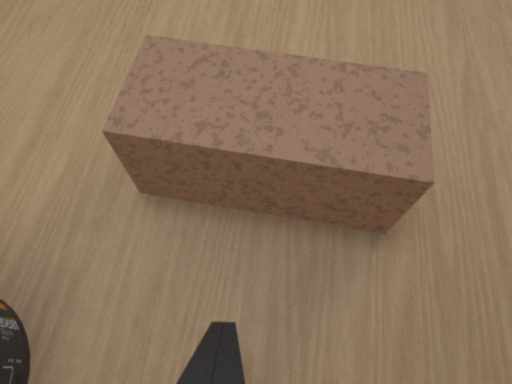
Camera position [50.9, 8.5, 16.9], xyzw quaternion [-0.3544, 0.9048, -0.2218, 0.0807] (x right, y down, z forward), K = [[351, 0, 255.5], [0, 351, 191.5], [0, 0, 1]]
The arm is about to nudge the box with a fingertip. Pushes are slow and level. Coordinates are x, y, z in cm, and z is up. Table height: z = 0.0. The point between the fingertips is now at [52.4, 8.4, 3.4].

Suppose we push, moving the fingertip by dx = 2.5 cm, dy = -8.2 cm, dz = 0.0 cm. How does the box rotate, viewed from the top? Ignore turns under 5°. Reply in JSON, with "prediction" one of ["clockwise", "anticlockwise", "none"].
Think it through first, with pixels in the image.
The push goes from [224, 338] to [313, 156].
In the image, it goes mostly up.
The center of mass is at [270, 138]. Projected to the push's height, it's at [271, 129].
The push's line passes right of the center of mass.
Pushing up, right of the center of mass, turns it counterclockwise.
Answer: {"prediction": "anticlockwise"}
